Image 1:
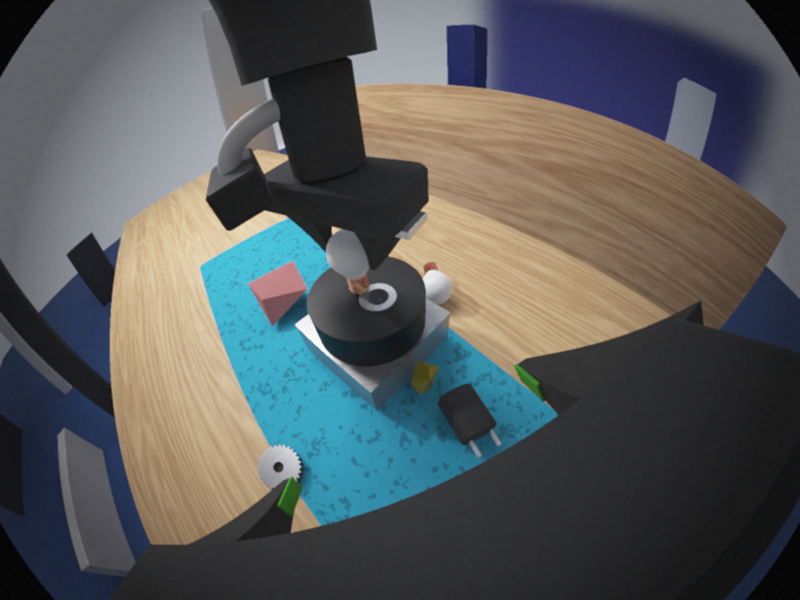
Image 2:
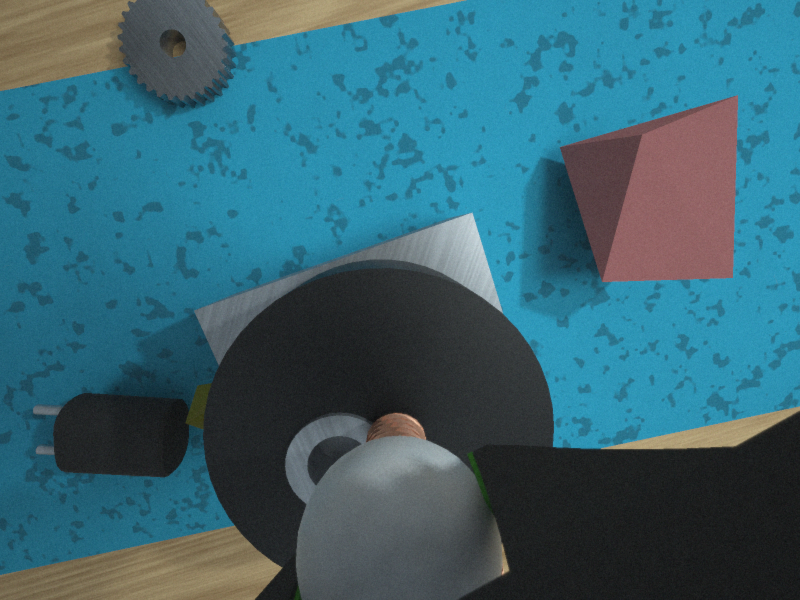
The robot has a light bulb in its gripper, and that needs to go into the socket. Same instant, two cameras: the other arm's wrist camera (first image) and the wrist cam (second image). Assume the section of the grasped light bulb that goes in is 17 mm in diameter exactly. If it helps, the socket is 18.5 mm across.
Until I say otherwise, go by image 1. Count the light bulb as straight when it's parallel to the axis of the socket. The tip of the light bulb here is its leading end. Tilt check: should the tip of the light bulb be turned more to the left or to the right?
left

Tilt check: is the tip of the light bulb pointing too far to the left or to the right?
right

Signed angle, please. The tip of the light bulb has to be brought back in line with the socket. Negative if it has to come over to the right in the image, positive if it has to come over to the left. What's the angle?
2°

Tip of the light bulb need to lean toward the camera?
Yes

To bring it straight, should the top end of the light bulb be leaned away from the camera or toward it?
Lean it 2 degrees away from the camera.

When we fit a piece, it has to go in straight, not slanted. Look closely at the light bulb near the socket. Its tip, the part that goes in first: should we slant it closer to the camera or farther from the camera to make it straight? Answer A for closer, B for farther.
A

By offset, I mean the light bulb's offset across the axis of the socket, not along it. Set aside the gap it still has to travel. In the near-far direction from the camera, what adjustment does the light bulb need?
Move it nearer the camera.

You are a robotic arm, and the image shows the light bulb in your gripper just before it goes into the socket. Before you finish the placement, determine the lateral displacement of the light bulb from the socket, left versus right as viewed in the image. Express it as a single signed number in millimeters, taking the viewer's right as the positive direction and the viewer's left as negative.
-13 mm
